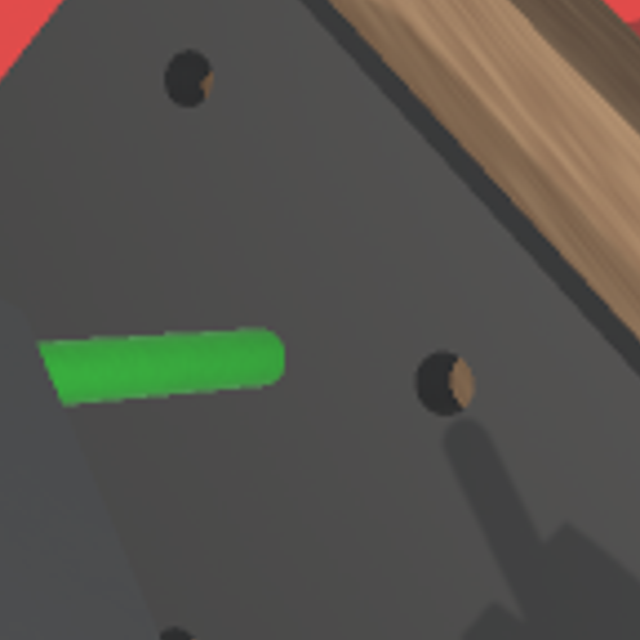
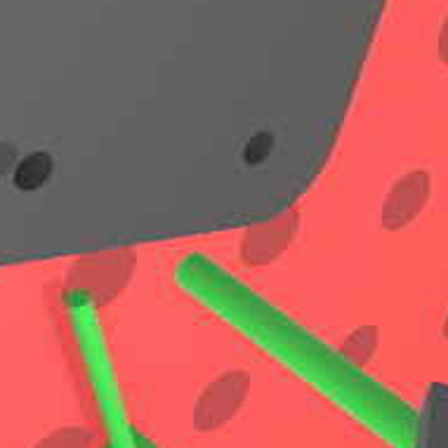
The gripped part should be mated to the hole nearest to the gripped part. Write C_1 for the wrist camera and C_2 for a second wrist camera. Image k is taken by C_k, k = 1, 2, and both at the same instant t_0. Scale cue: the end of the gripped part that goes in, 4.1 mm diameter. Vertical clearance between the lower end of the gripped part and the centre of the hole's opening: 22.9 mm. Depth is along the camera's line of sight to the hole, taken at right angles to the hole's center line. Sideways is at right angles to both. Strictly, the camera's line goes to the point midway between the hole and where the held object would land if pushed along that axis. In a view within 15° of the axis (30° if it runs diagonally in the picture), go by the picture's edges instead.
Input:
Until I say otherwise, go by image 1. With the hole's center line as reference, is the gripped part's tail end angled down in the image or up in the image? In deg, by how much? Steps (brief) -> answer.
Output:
Tip at (261, 357)
20 mm back along its center line: (93, 370)
If it were straight, that would be at (99, 362)
The difference has a component of 7.2 px down in the image
At about 15.37 px/mm, that's 7.2 / 15.37 = 0.5 mm
Its tail end leans asin(0.5 / 20) = 1° that way, so its tip points up in the image
Answer: down, 1°
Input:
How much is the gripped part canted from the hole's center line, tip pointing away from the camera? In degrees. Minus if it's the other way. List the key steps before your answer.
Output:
If it were straight, the gripped part would be seen about 32° from end-on
It's seen about 33° from end-on
Its tail end leans 33 - 32 = 1° away from the camera, so its tip points towards the camera
Answer: -1
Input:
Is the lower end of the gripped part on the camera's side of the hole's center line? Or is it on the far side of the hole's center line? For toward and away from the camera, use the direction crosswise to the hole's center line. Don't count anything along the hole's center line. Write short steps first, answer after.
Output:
Image 1: tip at (261, 357), hole at (444, 384)
Image 2: tip at (190, 268), hole at (33, 171)
Let g be the gap along the axis, d the offset away from image 1's camera, and s the offset downward in image 1
s ≈ -2.6 mm
In image 1 it looks 12.8 mm out along the axis: 0.46 g + 0.89 d + 0.01 s = 12.8
In image 2 it looks 18.8 mm out along the axis: 0.74 g + 0.04 d - 0.67 s = 18.8
Solving: g = 22.9 mm, d = 2.6 mm
Answer: far side
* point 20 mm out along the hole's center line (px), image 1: (315, 391)
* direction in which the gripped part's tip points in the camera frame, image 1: [0.68, 0.06, 0.73]
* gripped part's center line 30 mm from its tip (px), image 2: (392, 418)
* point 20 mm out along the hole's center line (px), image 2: (145, 262)
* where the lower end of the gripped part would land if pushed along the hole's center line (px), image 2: (61, 165)
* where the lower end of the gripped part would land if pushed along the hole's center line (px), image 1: (411, 352)
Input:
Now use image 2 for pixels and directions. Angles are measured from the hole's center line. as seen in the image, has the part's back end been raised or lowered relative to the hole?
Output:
it's been raised.
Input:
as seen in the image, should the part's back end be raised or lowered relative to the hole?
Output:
it should be lowered.
